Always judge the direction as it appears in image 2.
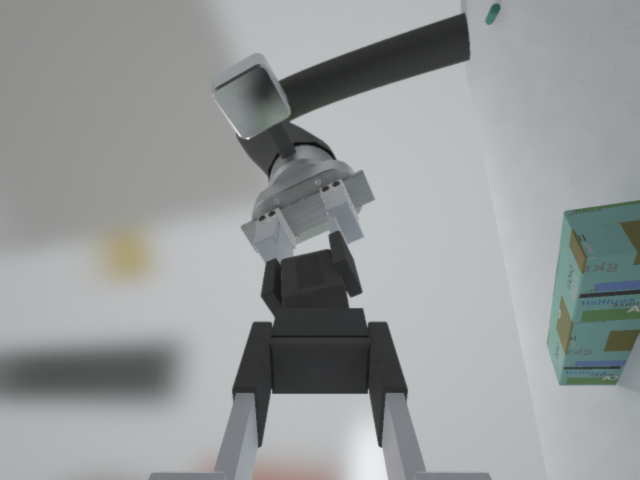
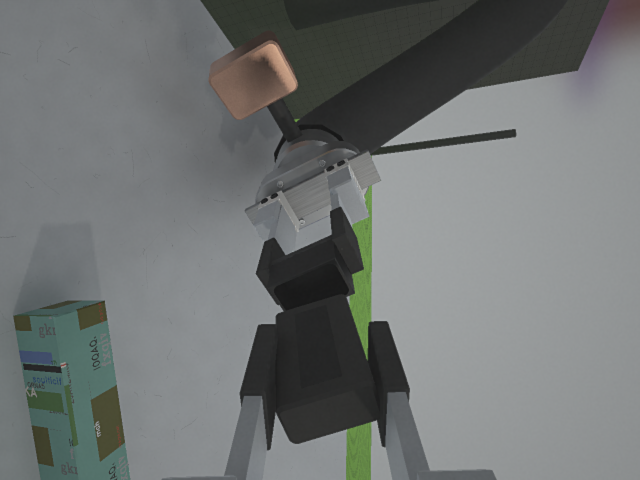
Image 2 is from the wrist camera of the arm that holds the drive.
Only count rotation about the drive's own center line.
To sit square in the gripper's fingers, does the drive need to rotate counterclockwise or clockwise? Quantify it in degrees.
Clockwise, 14 degrees
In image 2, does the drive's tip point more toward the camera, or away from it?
Away
